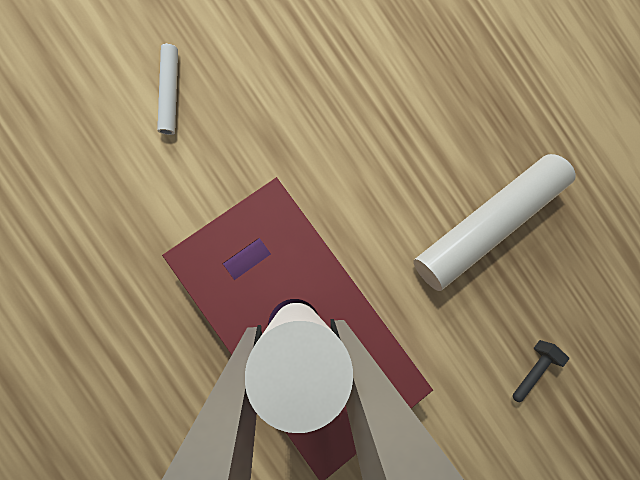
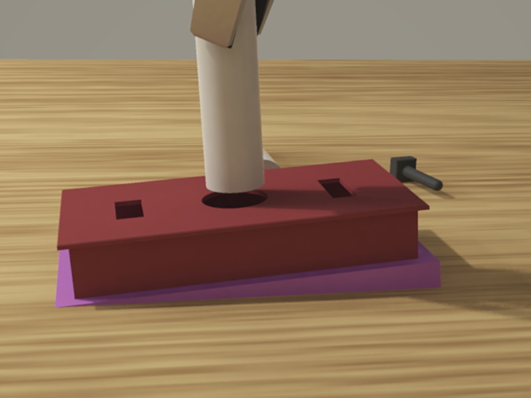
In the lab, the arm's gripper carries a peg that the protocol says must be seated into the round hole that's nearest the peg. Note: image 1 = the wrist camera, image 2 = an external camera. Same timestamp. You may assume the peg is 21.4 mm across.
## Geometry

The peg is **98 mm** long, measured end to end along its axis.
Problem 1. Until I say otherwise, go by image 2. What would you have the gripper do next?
It's lined up and straight, so push it straight in.
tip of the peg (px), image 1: (296, 326)
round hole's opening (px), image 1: (294, 325)
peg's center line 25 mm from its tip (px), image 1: (296, 333)
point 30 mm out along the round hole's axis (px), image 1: (294, 332)
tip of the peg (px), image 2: (235, 184)
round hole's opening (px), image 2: (234, 198)
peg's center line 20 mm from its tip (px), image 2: (232, 130)
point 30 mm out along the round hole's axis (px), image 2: (229, 118)
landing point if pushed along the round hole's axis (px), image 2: (236, 197)
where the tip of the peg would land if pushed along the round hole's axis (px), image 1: (296, 325)
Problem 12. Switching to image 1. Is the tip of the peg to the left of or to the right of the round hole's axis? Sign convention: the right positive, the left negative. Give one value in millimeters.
0.9
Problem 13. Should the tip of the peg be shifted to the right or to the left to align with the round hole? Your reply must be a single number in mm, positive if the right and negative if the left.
-0.9
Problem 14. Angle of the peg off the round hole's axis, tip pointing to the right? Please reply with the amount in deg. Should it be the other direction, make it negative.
0.0
